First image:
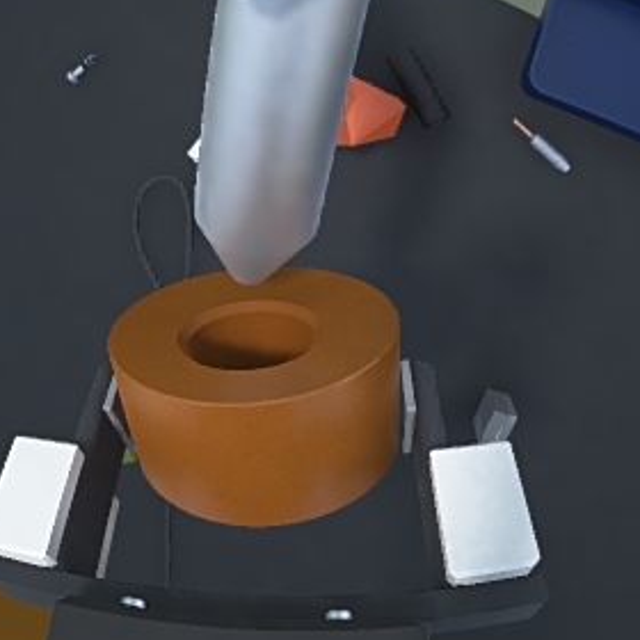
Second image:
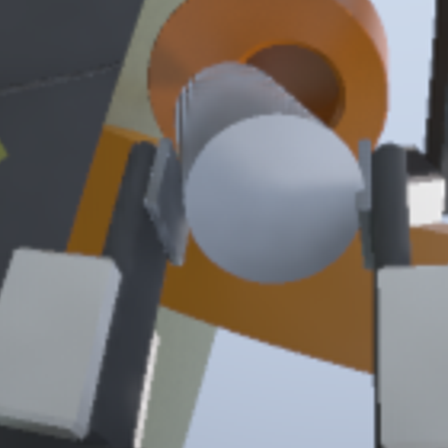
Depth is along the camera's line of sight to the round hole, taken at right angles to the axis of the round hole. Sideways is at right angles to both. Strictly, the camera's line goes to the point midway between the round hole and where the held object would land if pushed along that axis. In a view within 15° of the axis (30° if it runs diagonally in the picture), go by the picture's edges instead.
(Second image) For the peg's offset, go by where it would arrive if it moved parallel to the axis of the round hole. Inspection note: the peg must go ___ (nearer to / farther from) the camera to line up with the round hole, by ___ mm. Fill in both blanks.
Nearer to, 6.4 mm
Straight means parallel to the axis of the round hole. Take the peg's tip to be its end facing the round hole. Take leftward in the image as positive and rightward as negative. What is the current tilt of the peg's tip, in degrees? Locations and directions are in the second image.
10°
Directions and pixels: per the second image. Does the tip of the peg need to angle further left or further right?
Further right
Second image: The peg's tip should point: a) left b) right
b
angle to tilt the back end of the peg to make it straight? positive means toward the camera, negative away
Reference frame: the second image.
-19°
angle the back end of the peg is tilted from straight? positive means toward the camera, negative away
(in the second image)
+19°
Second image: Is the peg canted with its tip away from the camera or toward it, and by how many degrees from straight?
Tip away from the camera, 19°
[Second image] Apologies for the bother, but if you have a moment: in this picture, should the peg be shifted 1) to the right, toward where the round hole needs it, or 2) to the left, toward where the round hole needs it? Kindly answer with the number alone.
1
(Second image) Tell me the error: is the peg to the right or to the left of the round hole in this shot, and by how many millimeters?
To the left, 13.1 millimeters
